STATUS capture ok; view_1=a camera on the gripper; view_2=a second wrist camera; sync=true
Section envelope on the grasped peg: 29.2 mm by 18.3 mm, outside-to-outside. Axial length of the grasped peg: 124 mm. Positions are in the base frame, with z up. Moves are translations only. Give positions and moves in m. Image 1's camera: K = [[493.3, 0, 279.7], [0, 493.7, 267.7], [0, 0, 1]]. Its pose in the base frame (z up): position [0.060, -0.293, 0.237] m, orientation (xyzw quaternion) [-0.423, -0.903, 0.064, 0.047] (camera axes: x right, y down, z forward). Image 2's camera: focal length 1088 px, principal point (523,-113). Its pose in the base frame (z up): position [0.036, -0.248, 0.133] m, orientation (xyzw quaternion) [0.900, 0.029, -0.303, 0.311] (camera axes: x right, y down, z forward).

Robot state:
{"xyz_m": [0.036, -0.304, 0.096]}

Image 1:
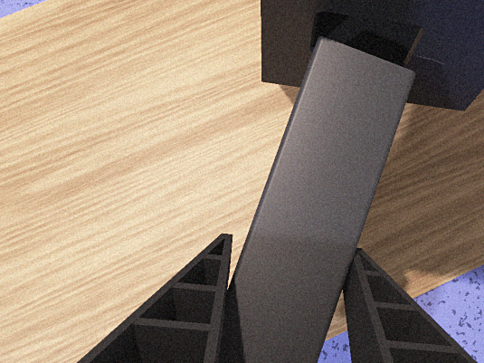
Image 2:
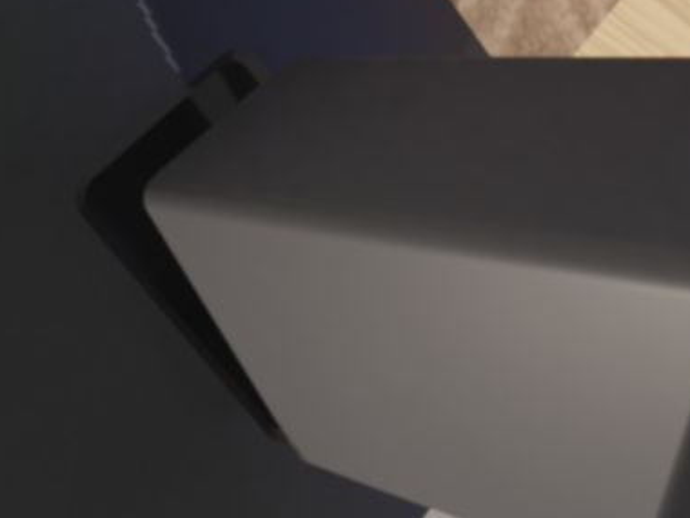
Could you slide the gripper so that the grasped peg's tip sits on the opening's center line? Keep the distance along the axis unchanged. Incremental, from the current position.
[0.000, 0.000, -0.001]
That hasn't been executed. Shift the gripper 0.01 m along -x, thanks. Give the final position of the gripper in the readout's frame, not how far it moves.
[0.026, -0.304, 0.096]
